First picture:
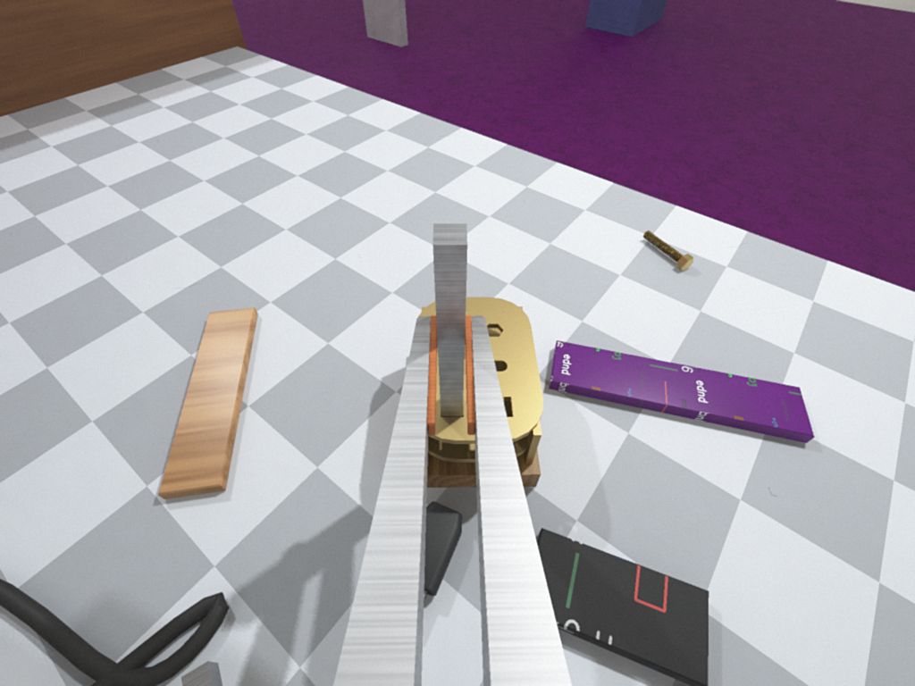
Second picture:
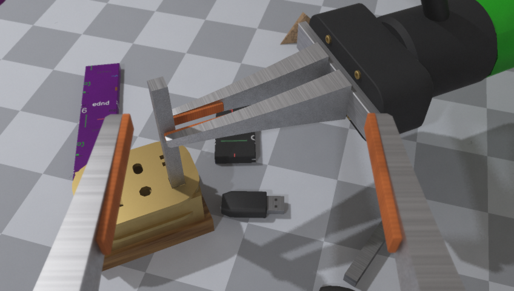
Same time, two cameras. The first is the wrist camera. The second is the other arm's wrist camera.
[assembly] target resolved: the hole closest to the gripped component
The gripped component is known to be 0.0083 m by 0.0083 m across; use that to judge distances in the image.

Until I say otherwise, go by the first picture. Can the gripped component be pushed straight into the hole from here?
Yes. It's lined up and straight, so slide it straight in.
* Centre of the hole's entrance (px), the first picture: [451, 407]
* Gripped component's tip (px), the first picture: [451, 406]
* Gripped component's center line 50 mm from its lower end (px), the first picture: [450, 318]
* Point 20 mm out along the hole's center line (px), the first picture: [451, 377]
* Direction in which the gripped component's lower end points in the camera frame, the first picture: [-0.01, 0.64, 0.77]
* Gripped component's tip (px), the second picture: [176, 180]
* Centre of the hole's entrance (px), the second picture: [176, 180]
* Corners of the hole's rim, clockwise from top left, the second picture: [167, 177], [181, 173], [186, 183], [172, 188]
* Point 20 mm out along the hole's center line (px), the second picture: [172, 160]
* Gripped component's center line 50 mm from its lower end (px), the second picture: [165, 125]
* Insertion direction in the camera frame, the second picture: [0.00, 0.65, 0.76]
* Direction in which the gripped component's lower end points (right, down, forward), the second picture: [0.00, 0.65, 0.76]
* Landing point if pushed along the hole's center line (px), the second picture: [176, 180]
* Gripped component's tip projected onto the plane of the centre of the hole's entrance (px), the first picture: [451, 407]
